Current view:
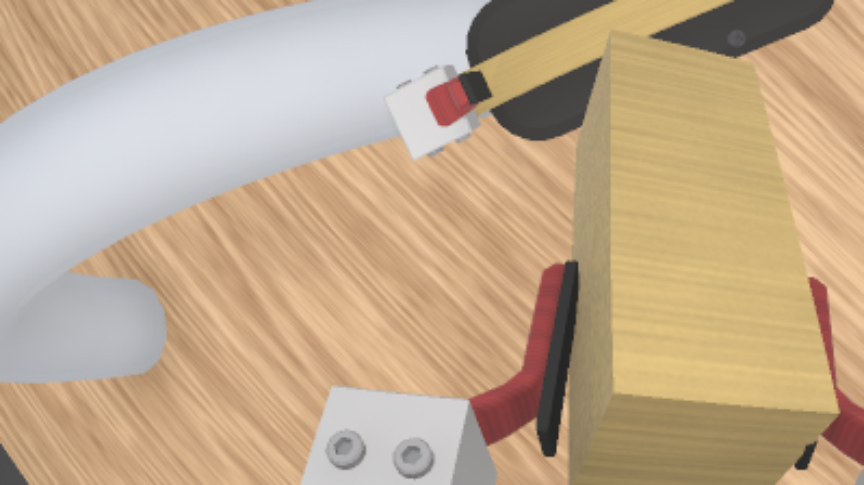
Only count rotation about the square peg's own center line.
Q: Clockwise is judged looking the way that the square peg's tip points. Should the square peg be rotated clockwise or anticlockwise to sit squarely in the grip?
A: Anticlockwise
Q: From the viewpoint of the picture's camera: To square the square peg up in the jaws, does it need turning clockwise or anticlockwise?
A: Anticlockwise
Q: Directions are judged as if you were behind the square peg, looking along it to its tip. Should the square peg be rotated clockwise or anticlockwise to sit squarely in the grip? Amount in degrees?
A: Anticlockwise, 16°
